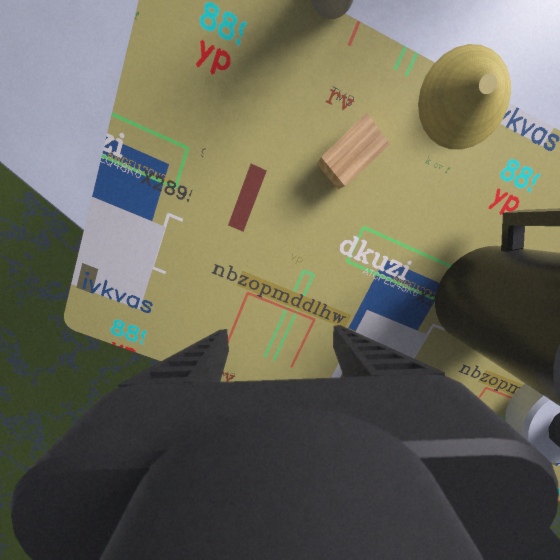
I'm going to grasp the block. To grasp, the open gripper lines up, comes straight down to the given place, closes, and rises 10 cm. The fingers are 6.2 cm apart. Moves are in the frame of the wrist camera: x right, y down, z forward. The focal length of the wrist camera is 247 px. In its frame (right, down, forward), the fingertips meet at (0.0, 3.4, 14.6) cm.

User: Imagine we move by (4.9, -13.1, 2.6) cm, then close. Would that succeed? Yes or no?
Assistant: Yes

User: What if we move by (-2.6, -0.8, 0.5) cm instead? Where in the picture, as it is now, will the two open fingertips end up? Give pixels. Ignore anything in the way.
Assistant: (187, 325) and (289, 321)
